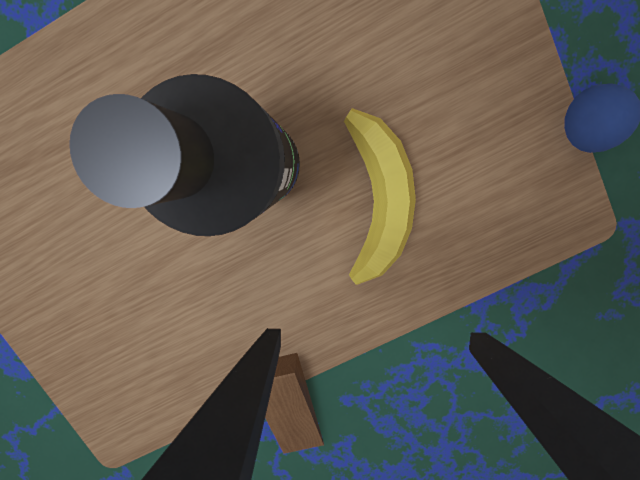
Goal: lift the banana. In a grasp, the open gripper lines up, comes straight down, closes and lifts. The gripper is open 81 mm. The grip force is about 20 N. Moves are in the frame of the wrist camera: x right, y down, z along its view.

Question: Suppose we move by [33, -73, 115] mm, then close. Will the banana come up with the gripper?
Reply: Yes
